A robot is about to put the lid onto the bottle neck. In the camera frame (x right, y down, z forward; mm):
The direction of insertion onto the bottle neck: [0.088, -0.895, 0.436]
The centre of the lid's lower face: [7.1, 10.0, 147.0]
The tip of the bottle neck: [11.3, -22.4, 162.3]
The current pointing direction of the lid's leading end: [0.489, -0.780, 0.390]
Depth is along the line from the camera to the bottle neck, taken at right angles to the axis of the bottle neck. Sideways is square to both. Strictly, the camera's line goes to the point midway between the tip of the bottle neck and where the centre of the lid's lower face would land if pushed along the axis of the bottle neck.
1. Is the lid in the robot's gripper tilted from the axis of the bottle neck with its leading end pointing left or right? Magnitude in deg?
24° right
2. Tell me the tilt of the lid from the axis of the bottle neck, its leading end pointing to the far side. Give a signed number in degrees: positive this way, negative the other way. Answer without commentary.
1
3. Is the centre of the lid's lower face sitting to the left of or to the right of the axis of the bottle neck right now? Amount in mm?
1.0 mm left
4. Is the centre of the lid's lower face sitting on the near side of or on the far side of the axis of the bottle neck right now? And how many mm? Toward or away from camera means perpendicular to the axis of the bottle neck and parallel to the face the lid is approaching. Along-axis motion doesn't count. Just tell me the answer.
0.4 mm to the far side
